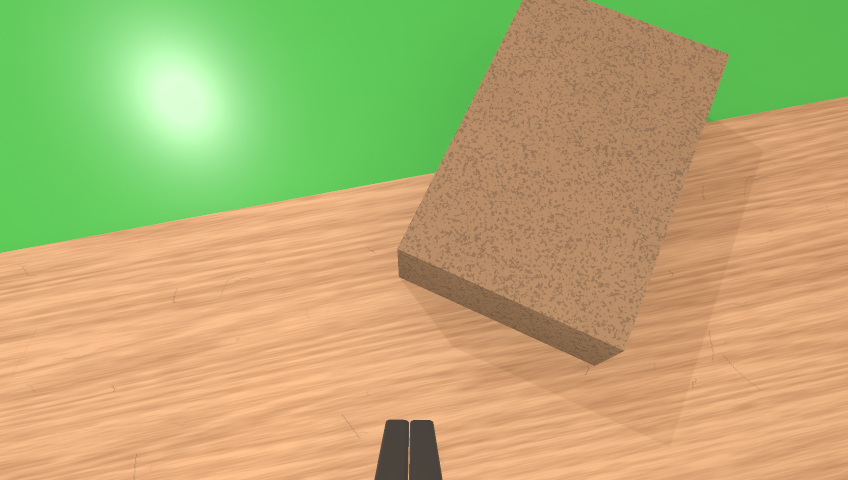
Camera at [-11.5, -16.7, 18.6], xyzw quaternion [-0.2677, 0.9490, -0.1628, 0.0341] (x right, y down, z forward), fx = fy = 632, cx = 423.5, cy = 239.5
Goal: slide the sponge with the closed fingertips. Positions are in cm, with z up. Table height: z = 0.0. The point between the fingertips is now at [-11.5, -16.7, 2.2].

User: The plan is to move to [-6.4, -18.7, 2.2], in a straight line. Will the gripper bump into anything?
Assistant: No.

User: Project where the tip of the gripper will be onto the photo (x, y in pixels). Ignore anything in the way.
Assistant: [285, 286]

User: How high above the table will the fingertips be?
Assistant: 2.2 cm
